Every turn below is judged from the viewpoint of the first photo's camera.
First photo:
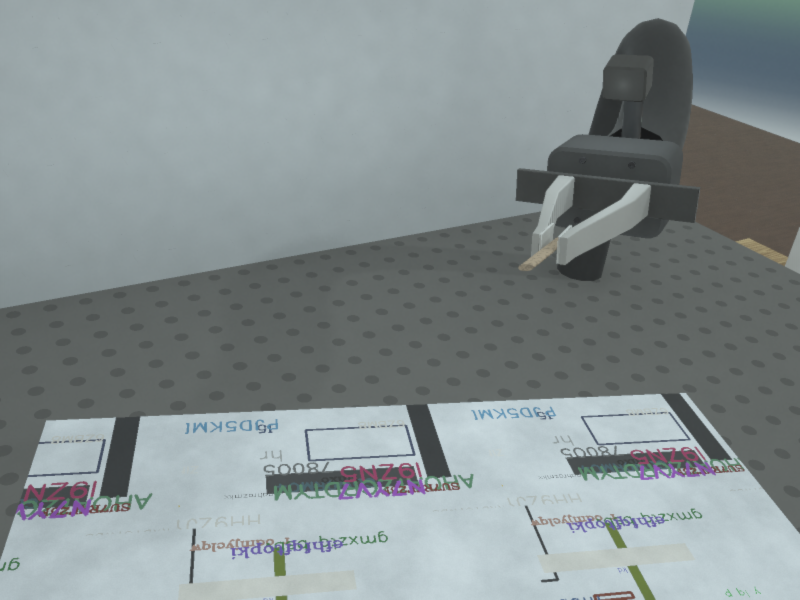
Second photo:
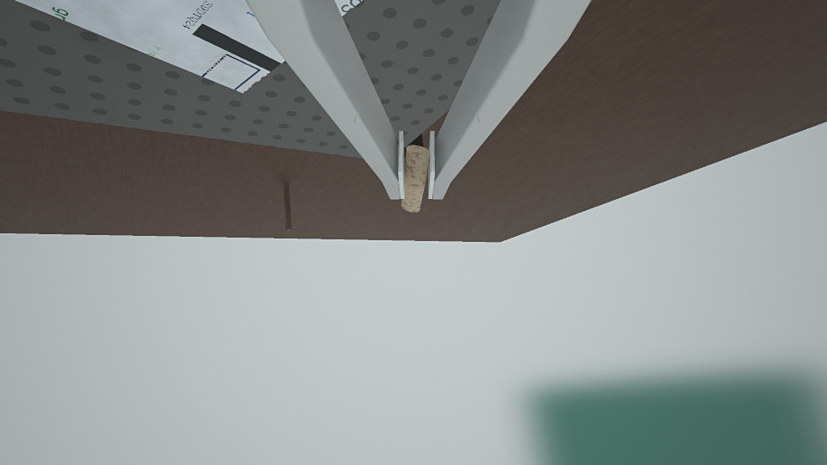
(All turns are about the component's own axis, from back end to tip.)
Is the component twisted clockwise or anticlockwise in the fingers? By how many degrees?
Anticlockwise, 15°

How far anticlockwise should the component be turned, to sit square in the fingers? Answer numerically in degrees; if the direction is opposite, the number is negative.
-15
